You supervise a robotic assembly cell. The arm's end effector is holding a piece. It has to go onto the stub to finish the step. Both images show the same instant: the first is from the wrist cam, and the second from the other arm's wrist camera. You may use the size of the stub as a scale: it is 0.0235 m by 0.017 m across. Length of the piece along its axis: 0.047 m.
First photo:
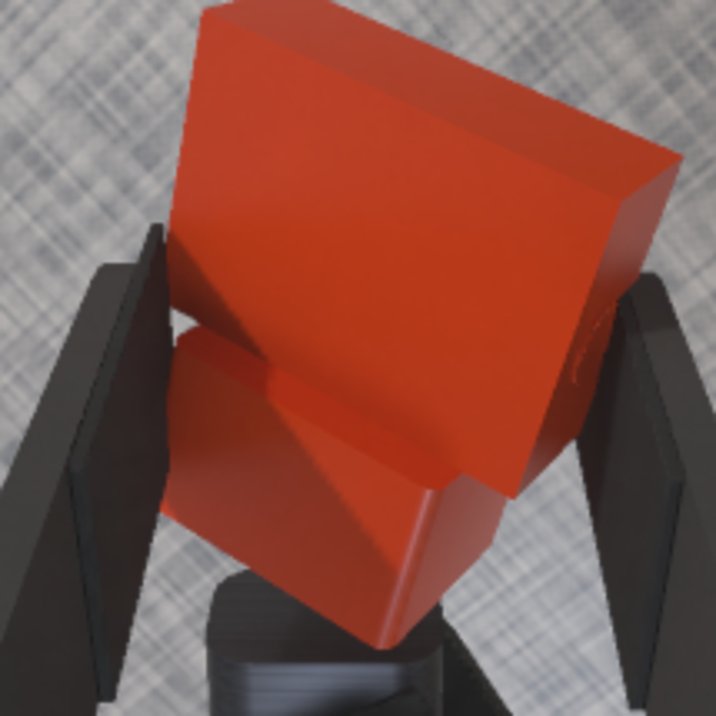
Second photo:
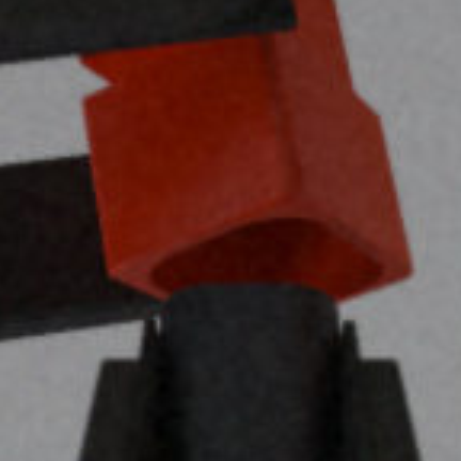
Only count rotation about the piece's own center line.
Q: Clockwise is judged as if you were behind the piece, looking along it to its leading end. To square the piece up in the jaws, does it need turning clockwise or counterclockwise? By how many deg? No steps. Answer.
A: counterclockwise, 32°
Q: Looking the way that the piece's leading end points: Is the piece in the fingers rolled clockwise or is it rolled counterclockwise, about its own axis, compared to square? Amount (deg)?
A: clockwise, 32°
